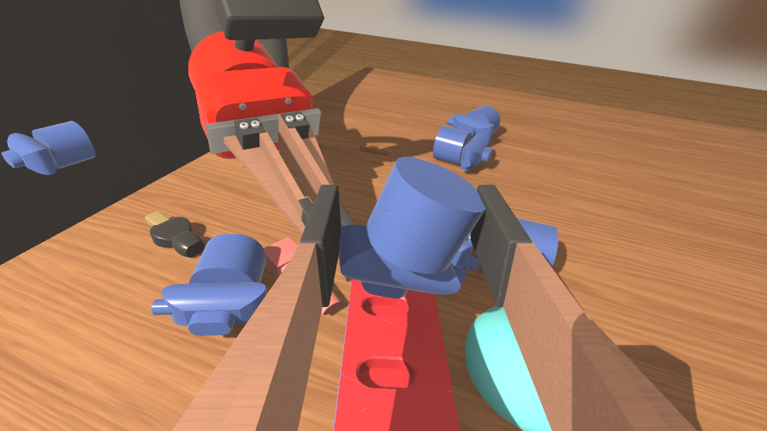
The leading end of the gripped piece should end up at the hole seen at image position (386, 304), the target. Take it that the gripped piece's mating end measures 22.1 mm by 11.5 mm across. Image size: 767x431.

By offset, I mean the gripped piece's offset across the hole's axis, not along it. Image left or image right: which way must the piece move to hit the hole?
Image right

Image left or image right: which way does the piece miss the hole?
Image left

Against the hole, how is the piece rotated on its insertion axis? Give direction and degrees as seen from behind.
Anticlockwise 11°

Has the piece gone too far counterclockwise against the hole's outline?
Yes

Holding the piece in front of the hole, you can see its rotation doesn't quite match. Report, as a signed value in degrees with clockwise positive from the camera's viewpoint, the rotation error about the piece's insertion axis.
-11 degrees

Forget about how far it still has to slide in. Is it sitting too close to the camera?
Yes

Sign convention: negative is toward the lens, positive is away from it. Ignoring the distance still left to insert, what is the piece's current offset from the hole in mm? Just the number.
-19.3

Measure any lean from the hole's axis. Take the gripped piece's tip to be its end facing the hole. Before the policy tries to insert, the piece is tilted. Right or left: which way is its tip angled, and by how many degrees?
Left, 19 degrees

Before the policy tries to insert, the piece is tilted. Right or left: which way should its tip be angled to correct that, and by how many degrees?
Right, 19 degrees

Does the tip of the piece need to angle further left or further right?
Further right

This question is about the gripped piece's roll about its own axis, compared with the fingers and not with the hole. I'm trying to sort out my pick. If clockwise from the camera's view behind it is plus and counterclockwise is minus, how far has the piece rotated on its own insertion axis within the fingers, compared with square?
-11°

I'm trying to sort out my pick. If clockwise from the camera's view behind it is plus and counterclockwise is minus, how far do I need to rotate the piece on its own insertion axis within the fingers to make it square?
11°
